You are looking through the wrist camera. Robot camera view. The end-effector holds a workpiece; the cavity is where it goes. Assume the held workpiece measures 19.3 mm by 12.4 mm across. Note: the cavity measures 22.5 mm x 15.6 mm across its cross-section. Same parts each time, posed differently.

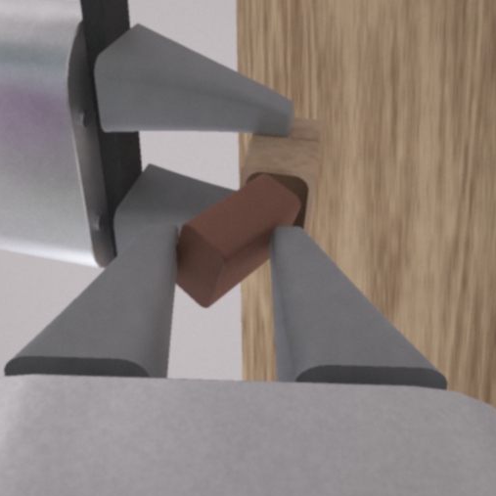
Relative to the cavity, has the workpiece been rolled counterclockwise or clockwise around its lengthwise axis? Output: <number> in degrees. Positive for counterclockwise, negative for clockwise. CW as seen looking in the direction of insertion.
-16
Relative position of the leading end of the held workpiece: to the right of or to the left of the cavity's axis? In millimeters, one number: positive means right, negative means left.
-0.8
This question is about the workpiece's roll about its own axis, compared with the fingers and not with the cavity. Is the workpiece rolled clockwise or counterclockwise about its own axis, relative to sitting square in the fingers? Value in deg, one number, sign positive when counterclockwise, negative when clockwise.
-17
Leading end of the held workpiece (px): x=270, y=213

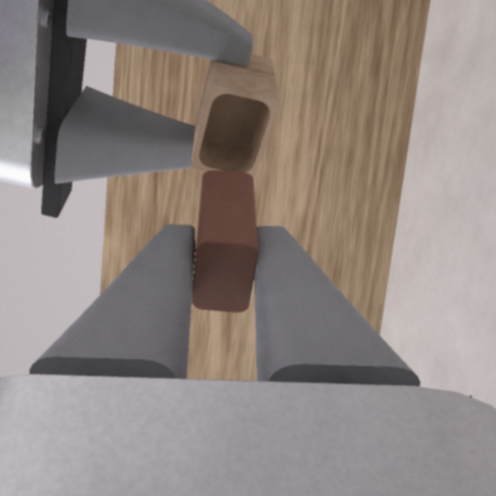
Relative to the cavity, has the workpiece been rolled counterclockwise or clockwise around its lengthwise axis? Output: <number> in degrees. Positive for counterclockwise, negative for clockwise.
+9
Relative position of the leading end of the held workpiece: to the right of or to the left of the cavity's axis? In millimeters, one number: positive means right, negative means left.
-2.1
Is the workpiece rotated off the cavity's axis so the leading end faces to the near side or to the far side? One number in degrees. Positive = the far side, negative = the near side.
0
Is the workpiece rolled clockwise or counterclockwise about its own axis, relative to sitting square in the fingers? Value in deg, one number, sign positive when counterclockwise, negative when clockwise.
-5
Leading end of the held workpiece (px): x=225, y=204

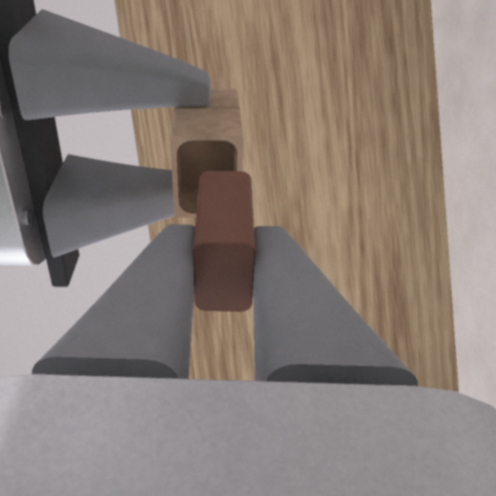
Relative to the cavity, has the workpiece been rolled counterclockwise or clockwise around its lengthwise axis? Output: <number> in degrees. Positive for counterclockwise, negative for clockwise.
0
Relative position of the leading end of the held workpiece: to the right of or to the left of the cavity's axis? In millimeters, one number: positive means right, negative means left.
+4.3
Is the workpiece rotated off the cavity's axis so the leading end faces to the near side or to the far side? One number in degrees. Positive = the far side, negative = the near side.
-1
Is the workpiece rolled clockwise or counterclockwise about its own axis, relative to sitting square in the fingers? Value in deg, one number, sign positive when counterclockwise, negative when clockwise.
0
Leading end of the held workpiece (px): x=225, y=204

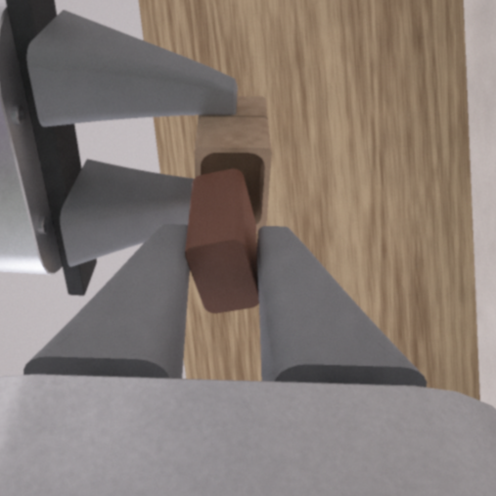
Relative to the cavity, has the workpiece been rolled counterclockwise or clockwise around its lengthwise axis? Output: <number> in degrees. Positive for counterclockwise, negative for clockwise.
+14
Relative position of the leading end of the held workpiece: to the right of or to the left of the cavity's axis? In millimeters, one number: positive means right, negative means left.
-1.7
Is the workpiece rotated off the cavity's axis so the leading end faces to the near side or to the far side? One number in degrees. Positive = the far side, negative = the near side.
0
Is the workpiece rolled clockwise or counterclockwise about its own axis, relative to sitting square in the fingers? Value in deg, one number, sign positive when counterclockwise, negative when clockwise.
+14
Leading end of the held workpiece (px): x=225, y=204

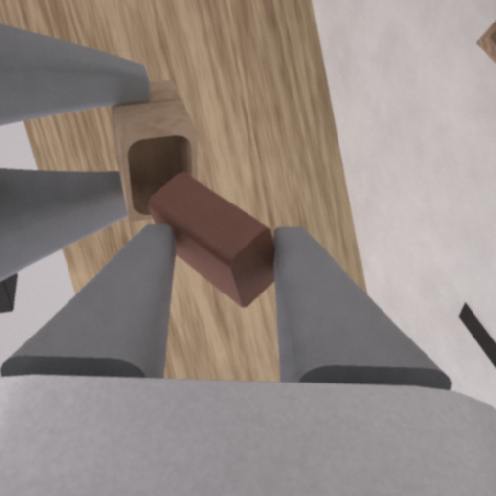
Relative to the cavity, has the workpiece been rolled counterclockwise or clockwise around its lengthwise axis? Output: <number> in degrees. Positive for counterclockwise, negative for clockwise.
+17
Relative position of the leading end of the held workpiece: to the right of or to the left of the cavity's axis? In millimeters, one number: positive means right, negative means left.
+0.7
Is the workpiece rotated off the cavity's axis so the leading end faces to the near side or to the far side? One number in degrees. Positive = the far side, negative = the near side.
-8
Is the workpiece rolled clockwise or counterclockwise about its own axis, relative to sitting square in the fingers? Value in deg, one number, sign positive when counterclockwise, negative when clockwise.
+16
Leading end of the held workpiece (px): x=175, y=211

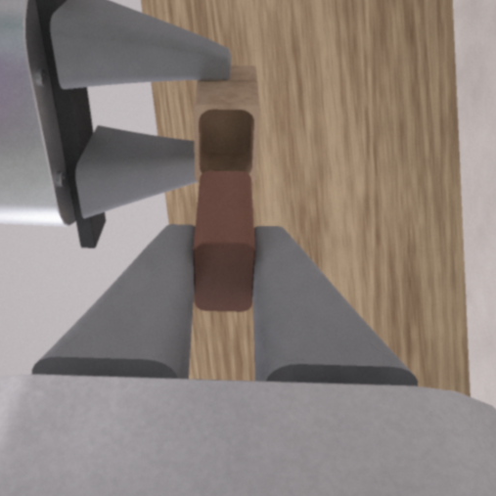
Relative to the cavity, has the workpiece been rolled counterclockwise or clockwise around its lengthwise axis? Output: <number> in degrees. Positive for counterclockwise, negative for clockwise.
0
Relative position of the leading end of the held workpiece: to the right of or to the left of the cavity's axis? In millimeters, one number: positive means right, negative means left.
0.0
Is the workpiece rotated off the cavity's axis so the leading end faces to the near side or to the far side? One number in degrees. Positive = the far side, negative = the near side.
0
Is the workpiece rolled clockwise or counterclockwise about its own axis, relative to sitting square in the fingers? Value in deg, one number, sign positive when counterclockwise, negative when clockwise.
0
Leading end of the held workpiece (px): x=225, y=204

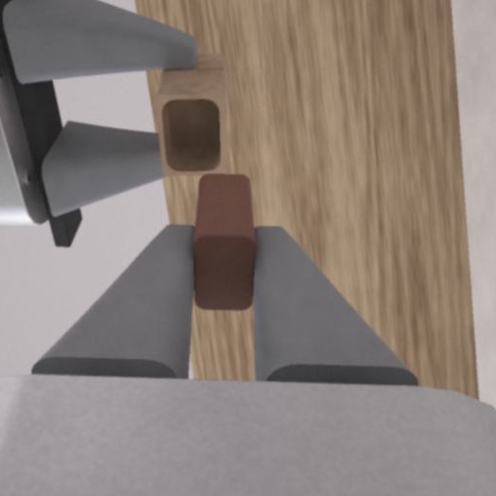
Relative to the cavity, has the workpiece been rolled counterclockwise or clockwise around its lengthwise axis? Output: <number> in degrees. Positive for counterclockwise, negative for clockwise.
-2
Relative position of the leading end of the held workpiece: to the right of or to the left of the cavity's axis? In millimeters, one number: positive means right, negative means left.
+9.6
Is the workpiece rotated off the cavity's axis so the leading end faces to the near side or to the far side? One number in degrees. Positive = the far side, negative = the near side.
+6
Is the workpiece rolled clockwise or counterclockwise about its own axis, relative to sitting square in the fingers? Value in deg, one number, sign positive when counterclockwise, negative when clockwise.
0
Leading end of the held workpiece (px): x=224, y=208

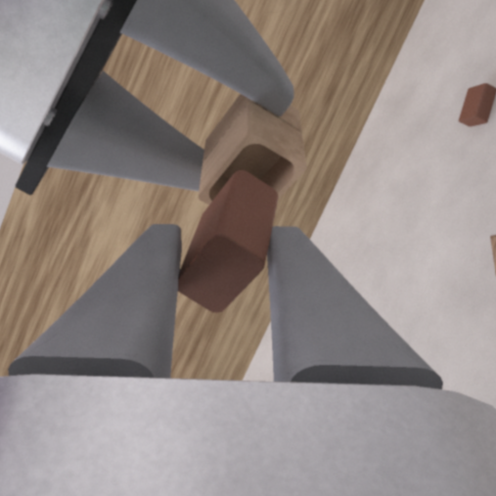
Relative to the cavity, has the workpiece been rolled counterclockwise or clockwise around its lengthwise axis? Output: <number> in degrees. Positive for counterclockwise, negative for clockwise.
+2
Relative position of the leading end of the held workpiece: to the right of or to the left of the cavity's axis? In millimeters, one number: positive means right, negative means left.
-2.9
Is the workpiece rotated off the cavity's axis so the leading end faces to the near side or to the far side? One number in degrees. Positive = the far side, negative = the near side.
+6
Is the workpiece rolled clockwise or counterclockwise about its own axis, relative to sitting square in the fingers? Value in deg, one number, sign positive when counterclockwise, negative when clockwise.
-32
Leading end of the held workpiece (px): x=238, y=207
